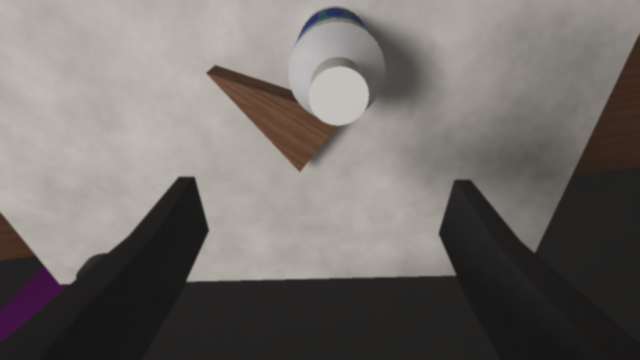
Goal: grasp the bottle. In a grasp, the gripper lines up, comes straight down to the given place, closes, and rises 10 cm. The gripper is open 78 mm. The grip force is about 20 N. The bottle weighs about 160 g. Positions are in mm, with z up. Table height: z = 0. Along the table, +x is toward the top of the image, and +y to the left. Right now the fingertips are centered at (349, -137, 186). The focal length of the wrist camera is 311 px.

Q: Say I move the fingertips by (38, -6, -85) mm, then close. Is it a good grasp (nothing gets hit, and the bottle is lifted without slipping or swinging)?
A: No.

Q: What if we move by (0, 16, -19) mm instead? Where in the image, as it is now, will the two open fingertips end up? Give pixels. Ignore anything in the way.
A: (176, 172) and (385, 175)
